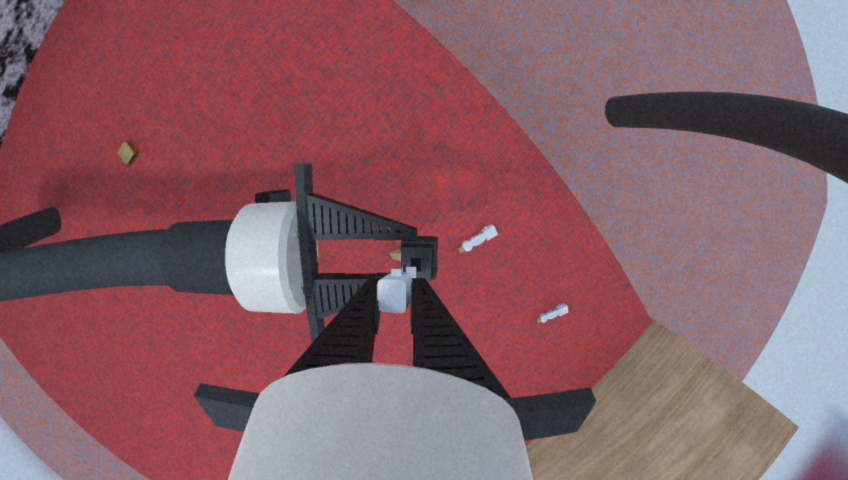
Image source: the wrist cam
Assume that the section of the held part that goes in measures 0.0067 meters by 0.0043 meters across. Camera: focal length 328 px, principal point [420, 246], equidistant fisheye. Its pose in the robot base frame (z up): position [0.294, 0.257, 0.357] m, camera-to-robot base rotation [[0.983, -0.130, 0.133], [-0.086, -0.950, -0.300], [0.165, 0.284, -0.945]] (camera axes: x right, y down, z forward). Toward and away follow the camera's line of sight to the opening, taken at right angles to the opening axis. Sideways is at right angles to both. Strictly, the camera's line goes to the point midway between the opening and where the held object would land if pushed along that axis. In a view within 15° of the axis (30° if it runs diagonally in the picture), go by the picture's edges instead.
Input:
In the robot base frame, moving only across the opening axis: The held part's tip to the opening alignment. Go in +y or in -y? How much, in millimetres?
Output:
+y, 2 mm
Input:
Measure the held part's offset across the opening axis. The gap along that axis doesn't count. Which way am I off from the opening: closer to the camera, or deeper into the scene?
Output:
Deeper into the scene.
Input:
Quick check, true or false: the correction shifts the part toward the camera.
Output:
True
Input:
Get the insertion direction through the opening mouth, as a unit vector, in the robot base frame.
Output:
[0.30, -0.07, -0.95]
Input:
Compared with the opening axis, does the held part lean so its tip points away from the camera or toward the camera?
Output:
away
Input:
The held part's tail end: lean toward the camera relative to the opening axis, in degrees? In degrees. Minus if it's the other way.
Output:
8.9
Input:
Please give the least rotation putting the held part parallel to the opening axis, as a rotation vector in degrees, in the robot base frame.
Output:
[9, -1, 3]
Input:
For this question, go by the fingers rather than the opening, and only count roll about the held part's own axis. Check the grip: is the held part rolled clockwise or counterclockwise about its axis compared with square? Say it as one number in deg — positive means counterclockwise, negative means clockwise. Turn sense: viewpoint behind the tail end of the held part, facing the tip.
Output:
-2.1
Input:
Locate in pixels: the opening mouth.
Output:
[415, 264]
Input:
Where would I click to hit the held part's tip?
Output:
[412, 274]
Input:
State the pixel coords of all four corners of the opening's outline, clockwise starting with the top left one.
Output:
[411, 257], [420, 258], [420, 271], [411, 271]
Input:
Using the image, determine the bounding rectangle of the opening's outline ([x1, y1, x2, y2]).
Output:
[411, 257, 420, 271]
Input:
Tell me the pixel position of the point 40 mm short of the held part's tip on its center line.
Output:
[396, 290]
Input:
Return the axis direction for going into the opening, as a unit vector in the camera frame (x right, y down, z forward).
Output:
[0.14, -0.24, 0.96]
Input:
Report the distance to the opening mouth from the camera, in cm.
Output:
18.0 cm
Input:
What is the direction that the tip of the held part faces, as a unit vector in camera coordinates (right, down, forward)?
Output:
[0.13, -0.08, 0.99]
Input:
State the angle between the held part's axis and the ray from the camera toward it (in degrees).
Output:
13.1°
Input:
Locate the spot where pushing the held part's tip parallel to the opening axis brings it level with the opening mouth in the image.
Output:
[415, 268]
